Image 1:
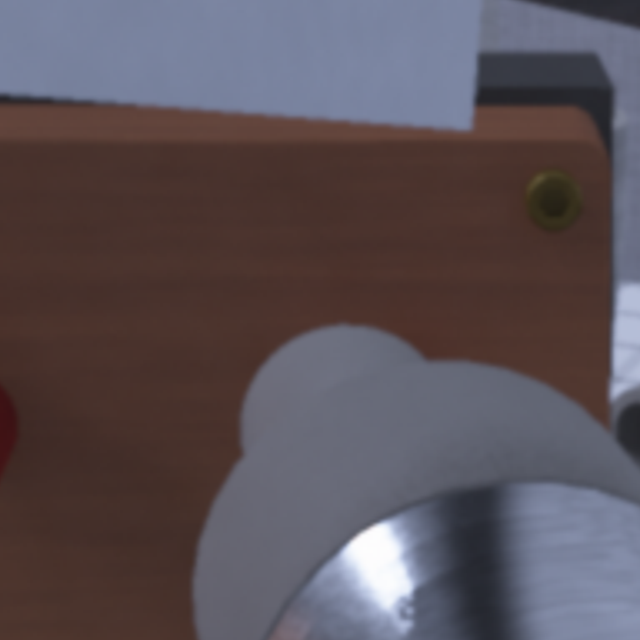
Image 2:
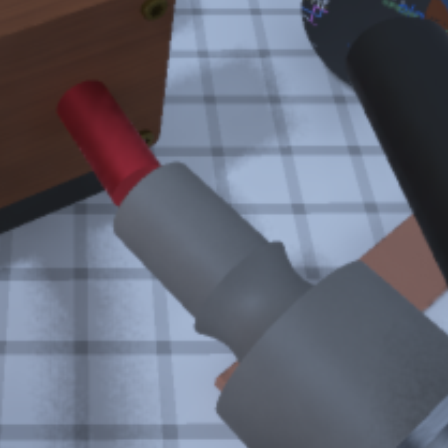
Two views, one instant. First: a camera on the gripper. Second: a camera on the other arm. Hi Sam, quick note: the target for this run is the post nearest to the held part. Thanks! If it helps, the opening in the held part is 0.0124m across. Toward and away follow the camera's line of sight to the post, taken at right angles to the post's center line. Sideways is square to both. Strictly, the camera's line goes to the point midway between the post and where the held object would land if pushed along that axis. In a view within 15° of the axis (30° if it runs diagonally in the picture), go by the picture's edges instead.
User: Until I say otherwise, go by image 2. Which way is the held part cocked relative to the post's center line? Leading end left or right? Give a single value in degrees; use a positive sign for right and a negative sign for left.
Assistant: -11
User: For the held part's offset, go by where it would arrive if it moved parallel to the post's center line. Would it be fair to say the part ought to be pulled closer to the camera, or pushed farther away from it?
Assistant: pushed
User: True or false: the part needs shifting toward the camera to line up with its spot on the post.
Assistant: False
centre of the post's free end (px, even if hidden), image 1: (404, 506)
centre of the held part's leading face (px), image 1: (347, 429)
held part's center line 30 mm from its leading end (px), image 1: (427, 580)
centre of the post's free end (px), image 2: (139, 186)
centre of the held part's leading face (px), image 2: (150, 199)
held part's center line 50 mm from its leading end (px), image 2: (390, 435)
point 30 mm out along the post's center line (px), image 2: (227, 318)
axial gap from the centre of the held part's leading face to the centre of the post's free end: 9.8 mm
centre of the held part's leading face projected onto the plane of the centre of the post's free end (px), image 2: (122, 158)
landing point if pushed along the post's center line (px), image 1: (348, 386)
